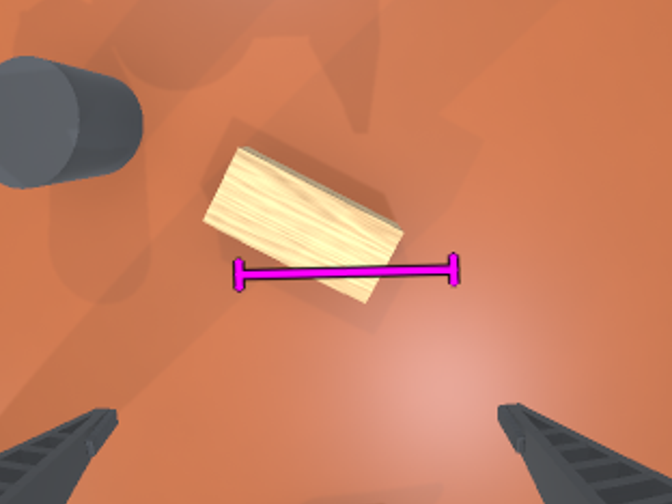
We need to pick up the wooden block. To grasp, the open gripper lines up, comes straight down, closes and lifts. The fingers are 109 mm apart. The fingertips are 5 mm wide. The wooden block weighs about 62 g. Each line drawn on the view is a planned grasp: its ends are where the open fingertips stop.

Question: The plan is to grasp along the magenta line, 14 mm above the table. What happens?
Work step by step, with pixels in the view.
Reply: Open fingertips: [238, 274] and [453, 269]
Way in: clear.
The fingers overlap it by 16 mm from their tips.
They meet a corner or a slope.
That's too steep for friction to hold.
Answer: It slips out as the fingers close.
